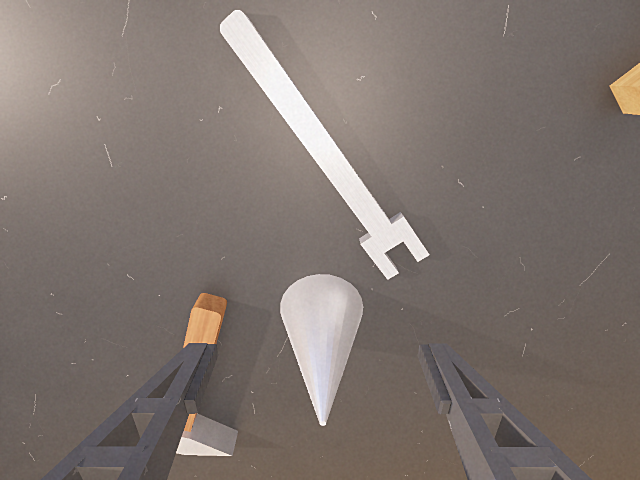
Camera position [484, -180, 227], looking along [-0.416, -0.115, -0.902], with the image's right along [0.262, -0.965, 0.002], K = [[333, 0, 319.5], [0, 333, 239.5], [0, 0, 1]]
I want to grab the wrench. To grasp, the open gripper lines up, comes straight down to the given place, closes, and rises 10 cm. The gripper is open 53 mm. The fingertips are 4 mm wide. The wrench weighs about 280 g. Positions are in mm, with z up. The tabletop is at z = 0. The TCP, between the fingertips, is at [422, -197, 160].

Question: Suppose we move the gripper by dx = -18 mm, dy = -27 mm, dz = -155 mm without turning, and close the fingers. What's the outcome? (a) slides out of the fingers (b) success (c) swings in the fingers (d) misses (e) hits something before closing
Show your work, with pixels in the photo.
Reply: Open fingertips: [312, 218] and [386, 218]
Their height above the table: 6 mm
Way in: a finger hits the wrench at [389, 222].
Answer: e
